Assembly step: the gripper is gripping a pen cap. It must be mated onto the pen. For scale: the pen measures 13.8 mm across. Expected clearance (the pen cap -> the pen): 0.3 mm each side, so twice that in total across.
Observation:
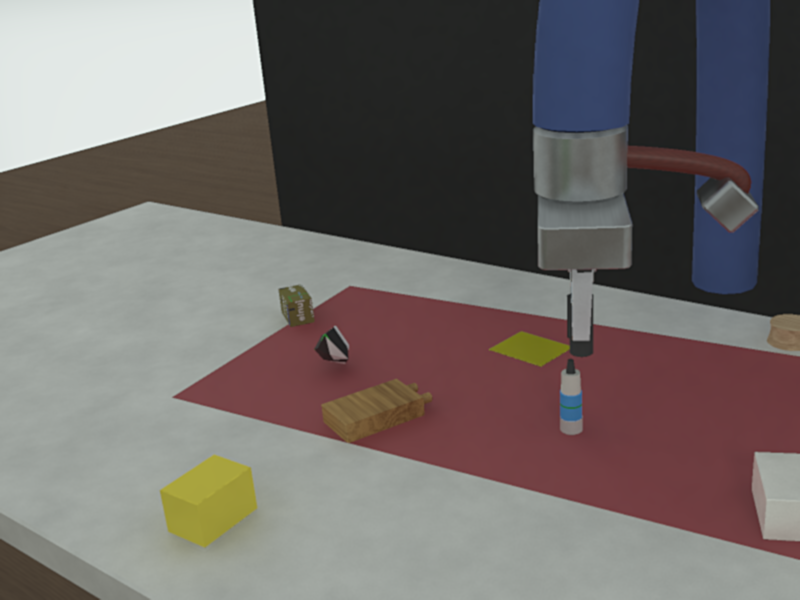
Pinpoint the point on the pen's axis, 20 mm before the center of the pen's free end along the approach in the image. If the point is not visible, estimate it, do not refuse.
(570, 333)

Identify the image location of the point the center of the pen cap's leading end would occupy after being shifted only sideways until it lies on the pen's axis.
(570, 353)

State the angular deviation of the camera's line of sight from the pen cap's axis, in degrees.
64.3°

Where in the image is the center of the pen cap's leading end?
(581, 352)

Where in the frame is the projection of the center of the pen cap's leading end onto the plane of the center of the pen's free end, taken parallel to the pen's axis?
(581, 358)

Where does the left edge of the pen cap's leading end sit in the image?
(569, 352)

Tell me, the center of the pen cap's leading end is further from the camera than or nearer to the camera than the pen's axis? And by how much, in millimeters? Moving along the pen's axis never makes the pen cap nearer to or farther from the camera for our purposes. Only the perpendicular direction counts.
Further, 3 mm

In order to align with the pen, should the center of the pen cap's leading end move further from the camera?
No

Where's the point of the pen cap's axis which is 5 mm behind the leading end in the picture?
(581, 345)

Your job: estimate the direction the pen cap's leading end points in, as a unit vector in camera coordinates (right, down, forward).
[0.08, 0.92, 0.38]

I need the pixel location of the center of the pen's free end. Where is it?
(570, 359)
